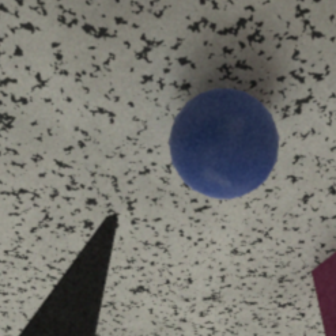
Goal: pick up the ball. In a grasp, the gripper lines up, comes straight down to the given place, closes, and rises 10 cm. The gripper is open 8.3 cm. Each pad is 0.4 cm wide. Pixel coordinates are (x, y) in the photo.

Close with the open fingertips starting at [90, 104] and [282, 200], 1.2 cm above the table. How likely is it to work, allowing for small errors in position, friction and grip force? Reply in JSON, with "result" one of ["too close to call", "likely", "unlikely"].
{"result": "unlikely"}
